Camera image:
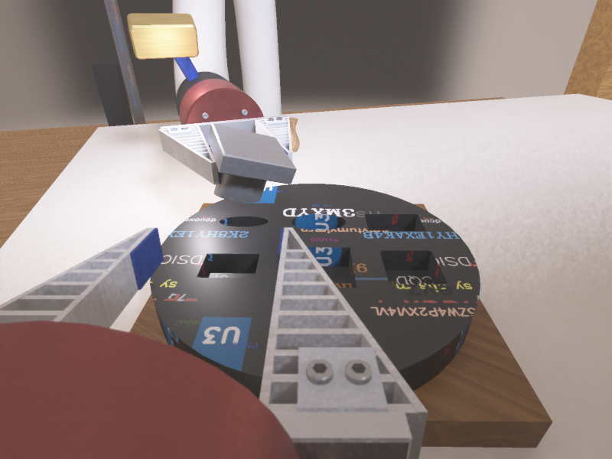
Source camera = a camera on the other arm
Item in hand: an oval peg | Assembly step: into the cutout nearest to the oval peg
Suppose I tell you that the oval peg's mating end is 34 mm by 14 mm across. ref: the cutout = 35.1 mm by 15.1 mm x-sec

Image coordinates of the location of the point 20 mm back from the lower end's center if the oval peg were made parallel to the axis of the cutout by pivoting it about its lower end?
[234, 170]
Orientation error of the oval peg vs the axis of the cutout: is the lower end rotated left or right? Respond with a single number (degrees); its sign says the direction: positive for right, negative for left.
-20
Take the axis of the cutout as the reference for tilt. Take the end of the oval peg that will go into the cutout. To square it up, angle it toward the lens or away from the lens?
Toward the lens
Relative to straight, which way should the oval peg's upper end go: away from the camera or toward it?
Its upper end should go away from the camera.
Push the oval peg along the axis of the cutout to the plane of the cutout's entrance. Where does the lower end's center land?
[240, 218]
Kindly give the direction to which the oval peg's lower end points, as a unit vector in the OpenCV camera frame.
[-0.35, 0.79, 0.50]
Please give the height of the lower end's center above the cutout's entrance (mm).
17.5
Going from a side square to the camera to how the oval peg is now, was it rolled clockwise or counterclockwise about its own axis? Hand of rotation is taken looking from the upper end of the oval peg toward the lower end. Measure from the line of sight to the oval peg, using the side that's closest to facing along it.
Counterclockwise
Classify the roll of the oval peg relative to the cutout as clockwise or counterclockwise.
Counterclockwise
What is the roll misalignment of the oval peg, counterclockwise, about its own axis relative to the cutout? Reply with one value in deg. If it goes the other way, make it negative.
22
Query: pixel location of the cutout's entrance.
[243, 221]
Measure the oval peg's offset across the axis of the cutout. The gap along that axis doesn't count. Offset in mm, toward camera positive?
-5.6 mm
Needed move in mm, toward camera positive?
5.6 mm
